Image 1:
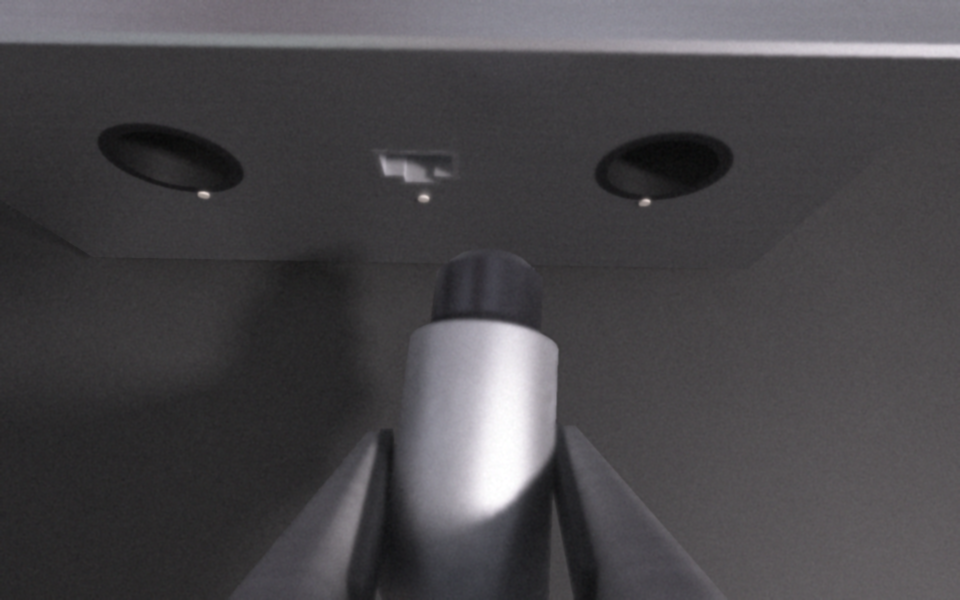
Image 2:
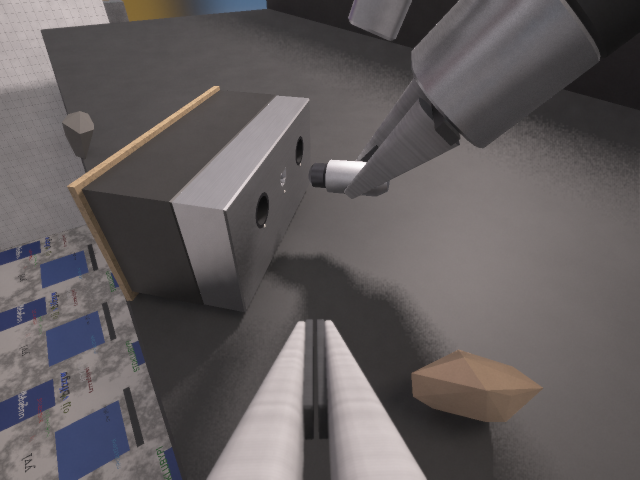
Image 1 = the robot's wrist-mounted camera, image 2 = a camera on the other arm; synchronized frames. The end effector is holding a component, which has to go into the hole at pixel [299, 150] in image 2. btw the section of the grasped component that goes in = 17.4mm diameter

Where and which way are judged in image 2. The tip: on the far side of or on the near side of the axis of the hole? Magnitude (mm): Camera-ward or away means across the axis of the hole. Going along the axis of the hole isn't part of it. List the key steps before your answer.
Image 2: tip at [311, 174], hole at [299, 150]
Image 1: tip at [490, 266], hole at [662, 169]
Let g be the gap along the axis, d the offset away from image 2's camera, and s the offset downward in image 2
s ≈ 16.4 mm
In image 2 it looks 10.0 mm out along the axis: 0.97 g + 0.26 d - 0.01 s = 10.0
In image 1 it looks -28.1 mm across the axis (right is positive): 0.69 d - 0.73 s = -28.1
Solving: g = 16.7 mm, d = -23.4 mm
Answer: near side, 23.4 mm

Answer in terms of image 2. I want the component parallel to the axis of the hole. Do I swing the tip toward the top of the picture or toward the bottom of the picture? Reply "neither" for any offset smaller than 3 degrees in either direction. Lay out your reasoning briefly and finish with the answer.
Tip at [311, 174]
20 mm back along its center line: [338, 176]
If it were straight, that would be at [338, 178]
The difference has a component of 1.2 px toward the top of the picture
At about 1.43 px/mm, that's 1.2 / 1.43 = 0.8 mm
Its rear end leans asin(0.8 / 20) = 2° that way, so its tip points toward the bottom of the picture
Answer: neither

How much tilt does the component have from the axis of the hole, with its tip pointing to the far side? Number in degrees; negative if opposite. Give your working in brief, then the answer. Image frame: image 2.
If it were straight, the component would be seen about 77° from end-on
It's seen about 71° from end-on
Its rear end leans 77 - 71 = 6° to the near side, so its tip points to the far side
Answer: 6
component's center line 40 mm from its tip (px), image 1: [468, 525]
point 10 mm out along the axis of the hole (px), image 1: [666, 223]
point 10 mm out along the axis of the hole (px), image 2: [311, 152]
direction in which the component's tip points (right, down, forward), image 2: [-0.95, -0.12, 0.28]
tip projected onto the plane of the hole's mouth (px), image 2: [288, 172]
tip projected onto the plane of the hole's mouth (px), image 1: [492, 175]

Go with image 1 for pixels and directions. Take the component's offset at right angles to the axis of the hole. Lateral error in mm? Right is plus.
-28.7 mm

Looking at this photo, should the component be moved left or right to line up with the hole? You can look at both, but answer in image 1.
It should be moved right.
